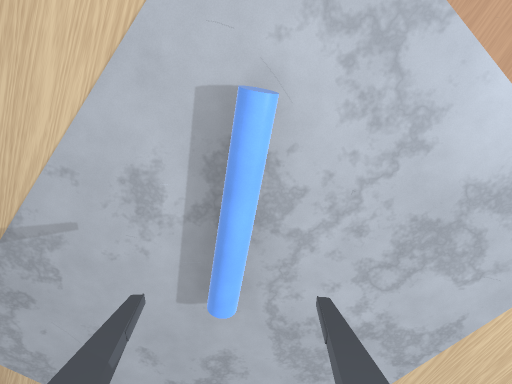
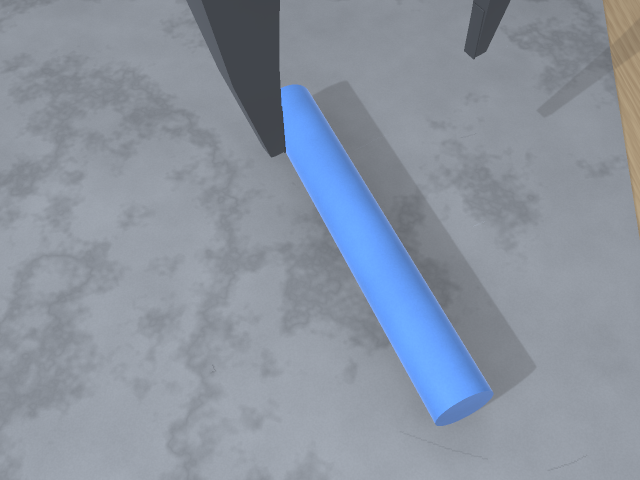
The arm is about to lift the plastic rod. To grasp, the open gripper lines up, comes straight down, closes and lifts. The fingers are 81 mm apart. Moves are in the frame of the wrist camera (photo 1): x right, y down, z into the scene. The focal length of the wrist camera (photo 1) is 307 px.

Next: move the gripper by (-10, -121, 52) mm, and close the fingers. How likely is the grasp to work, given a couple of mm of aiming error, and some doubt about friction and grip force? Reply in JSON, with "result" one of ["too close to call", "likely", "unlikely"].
{"result": "unlikely"}

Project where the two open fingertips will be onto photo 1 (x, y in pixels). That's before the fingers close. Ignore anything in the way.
(158, 81) and (285, 83)
